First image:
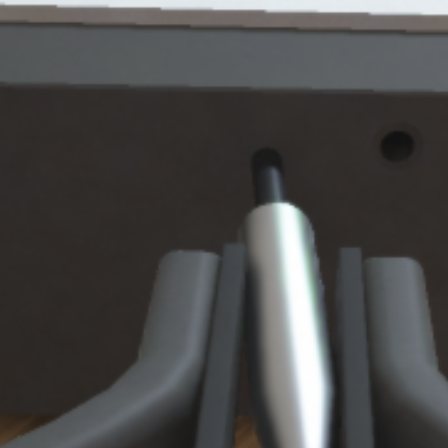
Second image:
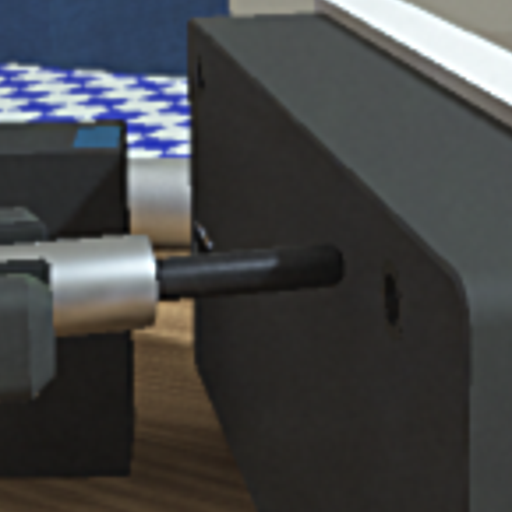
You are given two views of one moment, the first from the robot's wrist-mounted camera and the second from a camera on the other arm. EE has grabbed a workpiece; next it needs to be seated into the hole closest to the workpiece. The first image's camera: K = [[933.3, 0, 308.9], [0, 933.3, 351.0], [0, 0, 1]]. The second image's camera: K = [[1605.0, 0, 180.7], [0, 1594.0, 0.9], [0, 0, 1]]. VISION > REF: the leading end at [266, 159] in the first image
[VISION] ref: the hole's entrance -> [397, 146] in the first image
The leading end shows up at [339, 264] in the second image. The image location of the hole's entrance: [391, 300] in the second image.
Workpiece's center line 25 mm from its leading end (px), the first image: [279, 270]
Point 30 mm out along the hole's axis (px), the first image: [426, 282]
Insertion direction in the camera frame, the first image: [-0.03, -0.64, 0.77]
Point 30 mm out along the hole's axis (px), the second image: [23, 326]
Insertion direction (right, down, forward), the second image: [0.99, -0.04, 0.14]
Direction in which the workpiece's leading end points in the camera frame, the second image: [0.98, -0.05, 0.21]
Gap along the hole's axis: 0.2 mm
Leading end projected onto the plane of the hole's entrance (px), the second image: [342, 264]
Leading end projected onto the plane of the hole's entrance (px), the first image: [266, 158]
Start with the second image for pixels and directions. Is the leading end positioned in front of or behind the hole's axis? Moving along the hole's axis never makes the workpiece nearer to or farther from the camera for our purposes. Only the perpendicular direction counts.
Behind
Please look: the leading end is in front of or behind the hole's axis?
Behind
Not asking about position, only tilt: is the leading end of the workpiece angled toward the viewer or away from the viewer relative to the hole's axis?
Away
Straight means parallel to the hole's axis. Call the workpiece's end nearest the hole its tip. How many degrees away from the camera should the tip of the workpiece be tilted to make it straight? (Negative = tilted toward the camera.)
-3.7°
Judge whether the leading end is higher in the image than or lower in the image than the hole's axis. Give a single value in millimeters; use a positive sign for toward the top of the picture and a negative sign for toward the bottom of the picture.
+3.4
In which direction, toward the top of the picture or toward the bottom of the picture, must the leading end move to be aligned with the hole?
Down
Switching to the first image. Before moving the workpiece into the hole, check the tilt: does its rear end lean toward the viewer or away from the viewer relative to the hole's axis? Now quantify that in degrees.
0.4 deg away
